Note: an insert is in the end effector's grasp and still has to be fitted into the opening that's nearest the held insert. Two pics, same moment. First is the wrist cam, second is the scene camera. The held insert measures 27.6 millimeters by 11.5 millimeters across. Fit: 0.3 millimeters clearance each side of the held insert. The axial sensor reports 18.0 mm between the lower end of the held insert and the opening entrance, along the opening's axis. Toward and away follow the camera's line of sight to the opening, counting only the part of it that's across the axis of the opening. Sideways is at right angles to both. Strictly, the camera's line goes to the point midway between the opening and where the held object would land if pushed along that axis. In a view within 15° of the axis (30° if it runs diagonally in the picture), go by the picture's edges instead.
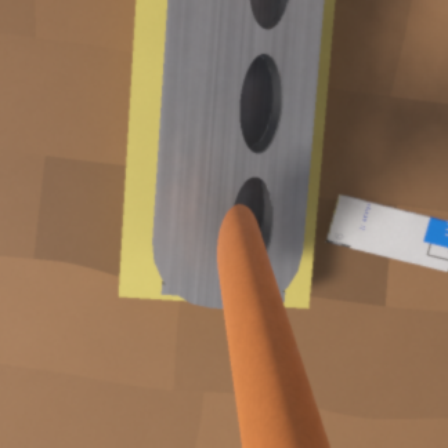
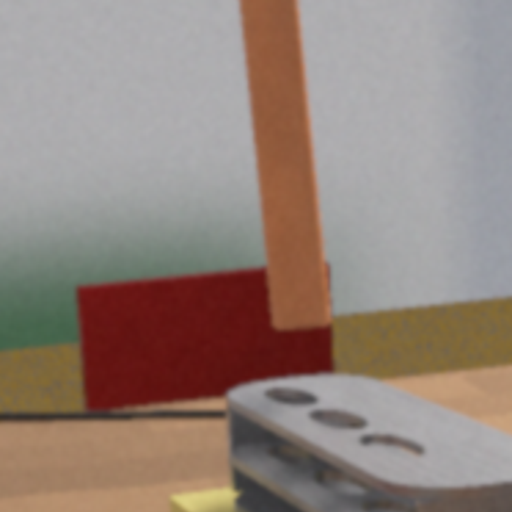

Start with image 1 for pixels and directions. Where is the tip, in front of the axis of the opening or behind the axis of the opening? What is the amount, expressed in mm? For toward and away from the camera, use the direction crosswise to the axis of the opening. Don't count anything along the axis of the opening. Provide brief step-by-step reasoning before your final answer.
Image 1: tip at (239, 253), opening at (251, 225)
Image 2: tip at (302, 327), opening at (291, 396)
Let g be the gap along the axis, d the offset away from image 1's camera, and s the offset to the right in image 1
s ≈ -5.9 mm
In image 1 it looks 5.1 mm out along the axis: 0.28 g + 0.96 d + 0.06 s = 5.1
In image 2 it looks 18.6 mm out along the axis: 0.98 g + 0.14 d - 0.14 s = 18.6
Solving: g = 18.1 mm, d = 0.4 mm
Final answer: 0.4 mm behind
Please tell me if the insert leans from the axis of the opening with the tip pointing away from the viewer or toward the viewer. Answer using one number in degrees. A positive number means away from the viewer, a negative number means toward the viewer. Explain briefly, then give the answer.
Tip at (239, 253)
50 mm back along its center line: (267, 380)
If it were straight, that would be at (268, 342)
The difference has a component of 36.5 px away from the viewer
At about 5.59 px/mm, that's 36.5 / 5.59 = 6.5 mm
Its back end leans asin(6.5 / 50) = 7° that way, so its tip points toward the viewer
Final answer: -7
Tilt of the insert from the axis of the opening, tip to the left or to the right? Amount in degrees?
3° right
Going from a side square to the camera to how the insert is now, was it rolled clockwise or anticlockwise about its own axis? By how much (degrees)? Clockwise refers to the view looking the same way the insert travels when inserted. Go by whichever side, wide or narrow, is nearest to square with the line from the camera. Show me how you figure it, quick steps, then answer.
Across its tip, its midline runs from (221, 254) to (257, 253)
Square to the camera, that would run from (222, 257) to (256, 250)
So it's rolled about 11° clockwise
Final answer: 11° clockwise
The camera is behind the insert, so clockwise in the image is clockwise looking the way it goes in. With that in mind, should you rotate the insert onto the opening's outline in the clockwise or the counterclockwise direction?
Rotate it in the clockwise direction.
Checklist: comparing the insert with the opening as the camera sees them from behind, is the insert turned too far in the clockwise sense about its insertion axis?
No
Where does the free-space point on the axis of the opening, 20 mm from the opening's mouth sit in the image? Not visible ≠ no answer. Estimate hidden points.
(261, 246)
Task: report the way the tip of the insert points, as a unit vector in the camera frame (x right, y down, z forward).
[-0.01, -0.22, 0.98]
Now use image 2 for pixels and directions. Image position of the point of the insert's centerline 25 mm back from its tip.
(292, 234)
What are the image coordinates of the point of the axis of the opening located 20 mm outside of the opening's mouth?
(287, 323)
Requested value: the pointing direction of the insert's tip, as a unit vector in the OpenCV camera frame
[0.12, 0.99, 0.11]
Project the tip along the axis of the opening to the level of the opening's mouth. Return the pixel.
(305, 392)
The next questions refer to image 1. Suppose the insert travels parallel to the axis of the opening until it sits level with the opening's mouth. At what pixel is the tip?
(233, 234)
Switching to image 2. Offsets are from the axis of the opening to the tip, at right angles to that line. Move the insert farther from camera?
No
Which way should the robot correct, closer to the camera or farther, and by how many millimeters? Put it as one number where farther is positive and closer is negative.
-4.5 mm
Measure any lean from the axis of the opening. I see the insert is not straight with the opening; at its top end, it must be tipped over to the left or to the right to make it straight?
It must be tipped to the right.
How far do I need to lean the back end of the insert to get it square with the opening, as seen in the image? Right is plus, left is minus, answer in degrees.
3°
